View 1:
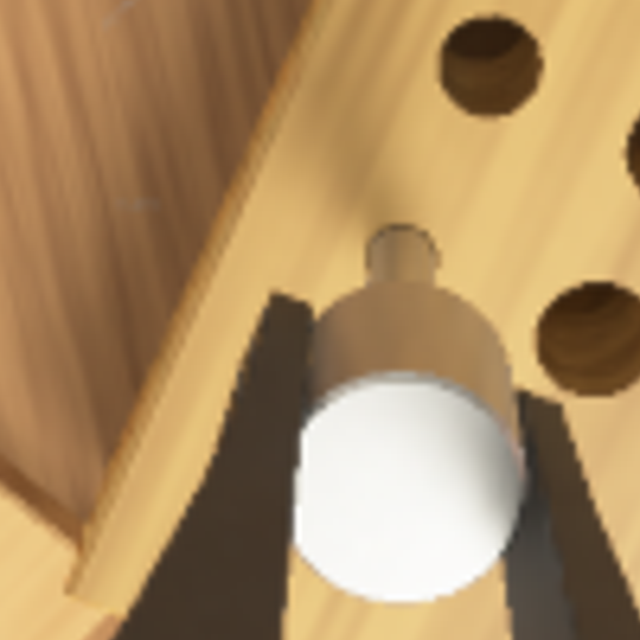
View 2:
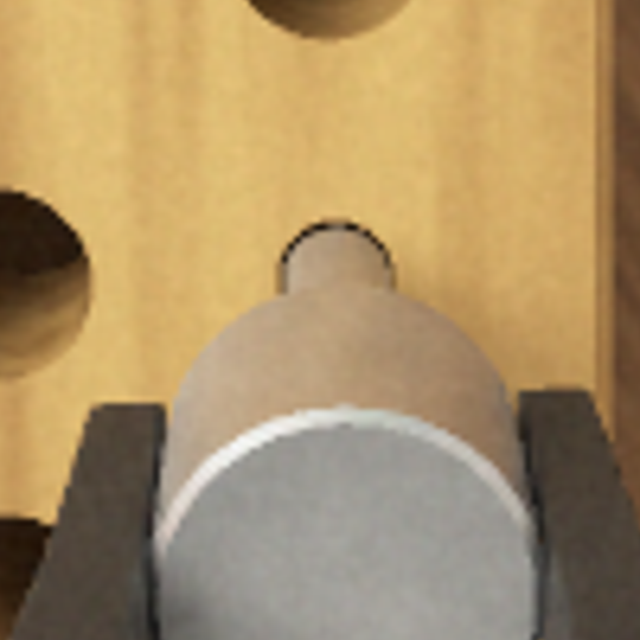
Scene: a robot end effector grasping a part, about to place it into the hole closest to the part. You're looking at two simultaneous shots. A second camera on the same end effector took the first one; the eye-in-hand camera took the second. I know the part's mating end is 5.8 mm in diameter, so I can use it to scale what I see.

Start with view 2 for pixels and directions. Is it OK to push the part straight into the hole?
Yes. It's lined up and straight, so guide it straight in.

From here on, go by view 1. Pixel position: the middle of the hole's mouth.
(401, 258)

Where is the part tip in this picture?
(401, 258)

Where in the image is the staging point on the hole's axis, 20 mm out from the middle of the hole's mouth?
(401, 344)

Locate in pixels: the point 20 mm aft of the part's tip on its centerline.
(401, 344)

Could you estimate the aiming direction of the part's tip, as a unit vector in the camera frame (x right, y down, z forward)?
[-0.01, -0.24, 0.97]

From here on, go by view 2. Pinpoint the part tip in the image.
(336, 279)

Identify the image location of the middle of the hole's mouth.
(335, 277)

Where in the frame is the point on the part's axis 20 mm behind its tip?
(340, 397)

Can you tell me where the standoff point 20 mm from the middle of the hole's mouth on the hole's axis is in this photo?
(339, 394)

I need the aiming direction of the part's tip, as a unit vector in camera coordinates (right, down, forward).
[-0.02, -0.19, 0.98]

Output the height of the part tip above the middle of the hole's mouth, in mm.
0.2

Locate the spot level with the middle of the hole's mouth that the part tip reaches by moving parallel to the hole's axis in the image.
(336, 278)

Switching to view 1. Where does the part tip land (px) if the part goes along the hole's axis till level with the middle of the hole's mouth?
(401, 258)
